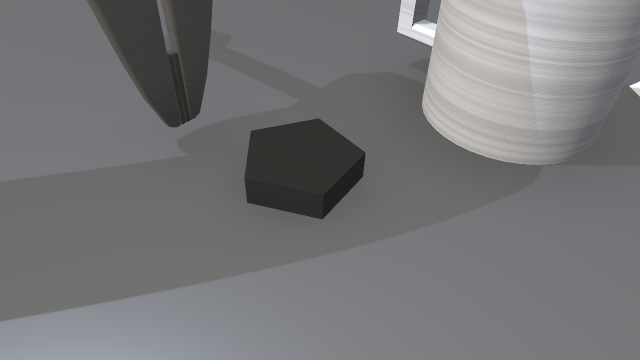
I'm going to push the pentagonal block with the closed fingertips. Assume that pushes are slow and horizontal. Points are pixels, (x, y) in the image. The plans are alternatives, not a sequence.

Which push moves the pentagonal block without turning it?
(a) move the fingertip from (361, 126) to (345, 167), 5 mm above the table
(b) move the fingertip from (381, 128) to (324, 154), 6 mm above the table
(b)

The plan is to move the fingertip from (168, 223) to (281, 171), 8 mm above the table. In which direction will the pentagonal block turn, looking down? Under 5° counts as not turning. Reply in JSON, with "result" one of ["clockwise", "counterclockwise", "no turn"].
{"result": "no turn"}

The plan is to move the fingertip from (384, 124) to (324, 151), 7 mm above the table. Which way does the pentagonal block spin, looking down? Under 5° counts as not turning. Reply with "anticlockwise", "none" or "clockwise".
none

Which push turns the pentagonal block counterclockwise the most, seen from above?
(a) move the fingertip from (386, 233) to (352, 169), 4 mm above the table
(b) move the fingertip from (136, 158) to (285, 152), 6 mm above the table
(a)
